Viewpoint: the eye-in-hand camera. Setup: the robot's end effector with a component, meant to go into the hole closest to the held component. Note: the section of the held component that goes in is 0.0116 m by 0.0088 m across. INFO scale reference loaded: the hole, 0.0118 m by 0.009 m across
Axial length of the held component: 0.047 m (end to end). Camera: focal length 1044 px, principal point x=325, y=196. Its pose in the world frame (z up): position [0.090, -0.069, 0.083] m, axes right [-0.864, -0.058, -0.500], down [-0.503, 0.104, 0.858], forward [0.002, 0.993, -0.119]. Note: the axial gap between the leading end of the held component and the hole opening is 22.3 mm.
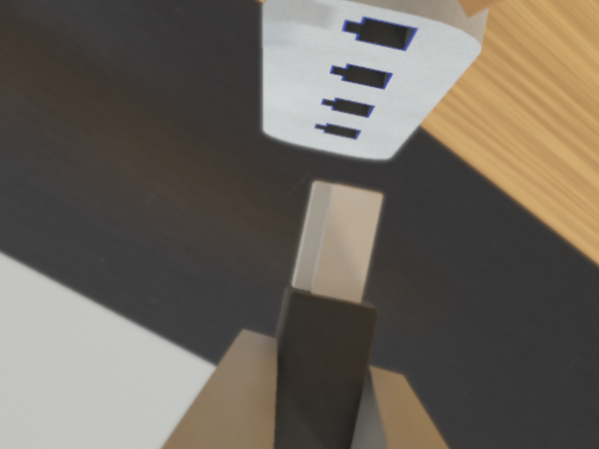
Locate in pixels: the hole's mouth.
x=385, y=34
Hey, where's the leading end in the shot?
x=353, y=188
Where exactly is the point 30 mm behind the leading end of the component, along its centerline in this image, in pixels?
x=309, y=403
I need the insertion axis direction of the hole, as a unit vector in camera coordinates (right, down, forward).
[0.20, -0.97, 0.11]
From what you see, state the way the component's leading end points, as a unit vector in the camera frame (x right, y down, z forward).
[0.20, -0.98, 0.02]
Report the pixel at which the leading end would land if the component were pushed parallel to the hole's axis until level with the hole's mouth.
x=385, y=34
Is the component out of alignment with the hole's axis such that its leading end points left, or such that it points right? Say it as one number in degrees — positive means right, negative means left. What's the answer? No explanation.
0.3
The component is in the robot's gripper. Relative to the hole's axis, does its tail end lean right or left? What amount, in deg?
left, 0.3°
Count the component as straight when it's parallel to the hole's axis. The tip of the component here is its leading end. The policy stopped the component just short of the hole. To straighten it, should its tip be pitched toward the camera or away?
Its tip should be pitched away from the camera.
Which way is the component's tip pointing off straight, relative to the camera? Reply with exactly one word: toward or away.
toward
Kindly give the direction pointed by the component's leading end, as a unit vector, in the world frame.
[0.32, -0.09, -0.94]
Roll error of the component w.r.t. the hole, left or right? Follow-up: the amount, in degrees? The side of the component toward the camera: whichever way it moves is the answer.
right, 3.3°
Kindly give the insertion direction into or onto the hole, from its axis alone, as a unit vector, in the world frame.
[0.32, 0.00, -0.95]
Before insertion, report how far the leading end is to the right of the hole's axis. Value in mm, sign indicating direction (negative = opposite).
0.0
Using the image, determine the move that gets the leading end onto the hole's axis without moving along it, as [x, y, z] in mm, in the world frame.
[0.0, 0.0, 0.0]
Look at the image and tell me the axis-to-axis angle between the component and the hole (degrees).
5.3°
